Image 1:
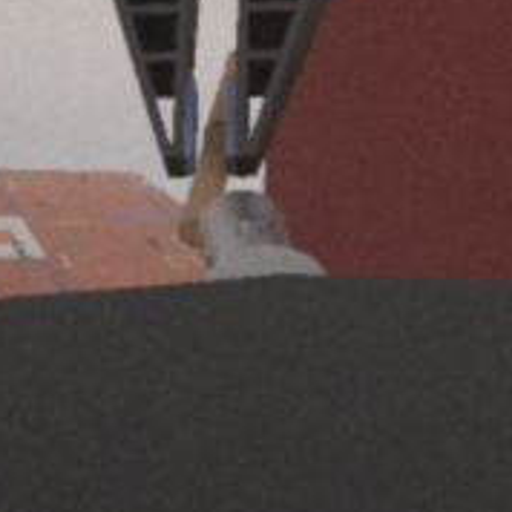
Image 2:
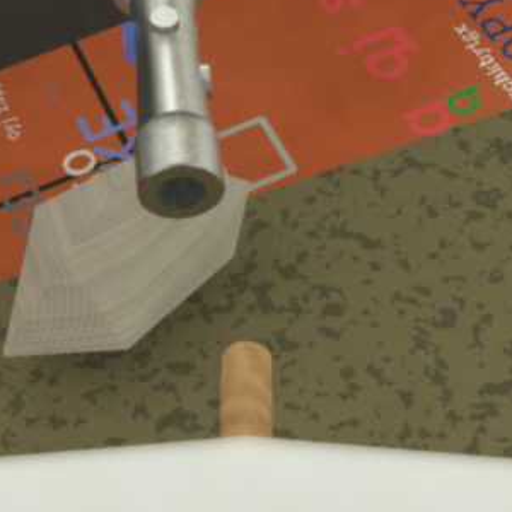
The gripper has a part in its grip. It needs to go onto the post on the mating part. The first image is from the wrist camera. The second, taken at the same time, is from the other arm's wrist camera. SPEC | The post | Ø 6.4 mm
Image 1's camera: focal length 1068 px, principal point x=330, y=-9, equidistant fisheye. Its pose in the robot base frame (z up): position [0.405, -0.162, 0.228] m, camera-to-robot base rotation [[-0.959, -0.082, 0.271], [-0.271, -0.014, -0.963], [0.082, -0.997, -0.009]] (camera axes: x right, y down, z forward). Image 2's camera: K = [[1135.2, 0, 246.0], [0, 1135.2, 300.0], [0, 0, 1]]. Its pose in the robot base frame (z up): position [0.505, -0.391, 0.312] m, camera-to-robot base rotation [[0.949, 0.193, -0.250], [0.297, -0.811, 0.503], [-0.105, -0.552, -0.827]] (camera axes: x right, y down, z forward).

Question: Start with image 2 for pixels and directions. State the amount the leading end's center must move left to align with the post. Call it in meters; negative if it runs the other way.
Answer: -0.009
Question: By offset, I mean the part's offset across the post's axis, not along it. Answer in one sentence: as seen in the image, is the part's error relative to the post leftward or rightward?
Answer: Its error is leftward.
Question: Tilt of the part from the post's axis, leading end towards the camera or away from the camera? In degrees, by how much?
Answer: 7.2° away
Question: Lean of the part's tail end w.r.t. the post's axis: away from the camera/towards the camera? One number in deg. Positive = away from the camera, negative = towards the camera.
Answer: -7.2
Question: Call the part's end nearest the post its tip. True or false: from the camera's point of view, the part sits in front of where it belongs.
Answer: True
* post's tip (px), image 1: x=196, y=232
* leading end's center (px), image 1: x=242, y=230
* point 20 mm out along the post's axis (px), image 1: x=184, y=279
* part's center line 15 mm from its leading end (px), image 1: x=249, y=255
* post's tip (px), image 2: x=246, y=352
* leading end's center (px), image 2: x=181, y=193
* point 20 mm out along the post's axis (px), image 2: x=246, y=241
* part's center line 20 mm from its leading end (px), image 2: x=170, y=87
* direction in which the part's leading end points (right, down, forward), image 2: [0.11, 0.83, -0.54]
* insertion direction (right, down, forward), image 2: [0.00, 0.76, -0.65]
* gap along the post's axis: 0.021 m
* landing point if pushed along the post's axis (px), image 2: x=175, y=312
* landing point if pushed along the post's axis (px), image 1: x=249, y=184
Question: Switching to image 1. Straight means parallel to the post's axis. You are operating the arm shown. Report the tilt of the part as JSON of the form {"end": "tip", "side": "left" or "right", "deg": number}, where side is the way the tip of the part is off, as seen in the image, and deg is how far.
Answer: {"end": "tip", "side": "left", "deg": 4.5}
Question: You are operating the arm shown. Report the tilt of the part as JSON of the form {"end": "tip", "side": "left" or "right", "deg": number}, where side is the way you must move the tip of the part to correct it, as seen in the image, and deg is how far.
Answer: {"end": "tip", "side": "right", "deg": 4.5}
